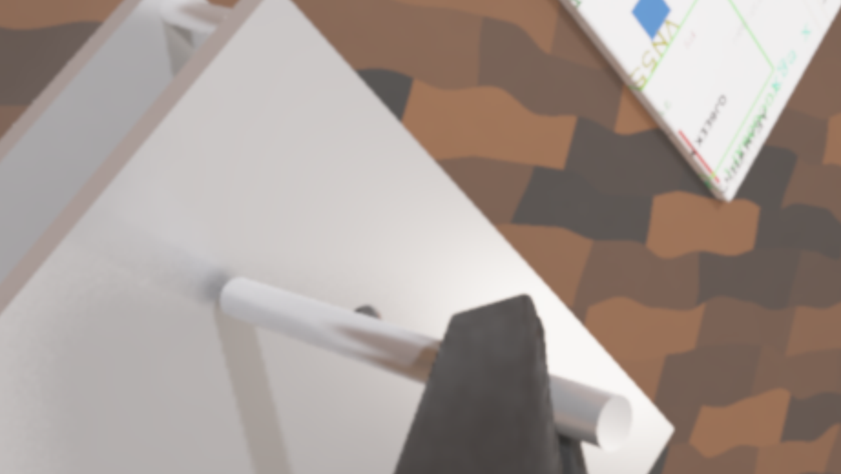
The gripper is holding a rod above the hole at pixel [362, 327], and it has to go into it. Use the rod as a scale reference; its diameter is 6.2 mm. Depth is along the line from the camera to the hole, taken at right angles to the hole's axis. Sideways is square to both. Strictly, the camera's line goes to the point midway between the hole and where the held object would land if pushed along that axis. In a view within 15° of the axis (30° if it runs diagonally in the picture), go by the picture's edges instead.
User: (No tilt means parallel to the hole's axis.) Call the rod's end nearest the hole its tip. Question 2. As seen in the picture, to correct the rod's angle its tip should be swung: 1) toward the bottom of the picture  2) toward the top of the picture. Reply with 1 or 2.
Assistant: 2

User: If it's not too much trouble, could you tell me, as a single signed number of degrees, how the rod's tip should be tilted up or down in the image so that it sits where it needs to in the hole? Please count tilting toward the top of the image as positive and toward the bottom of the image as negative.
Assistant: +7.2°

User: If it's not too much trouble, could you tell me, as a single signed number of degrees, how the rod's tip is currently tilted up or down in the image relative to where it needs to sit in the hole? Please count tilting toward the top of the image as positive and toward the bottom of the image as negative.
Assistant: -7.2°

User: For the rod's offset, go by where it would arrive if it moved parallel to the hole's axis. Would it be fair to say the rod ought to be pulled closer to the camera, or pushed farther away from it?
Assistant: pushed

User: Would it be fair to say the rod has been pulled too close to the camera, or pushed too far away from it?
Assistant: pulled

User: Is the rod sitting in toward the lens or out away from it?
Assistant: in
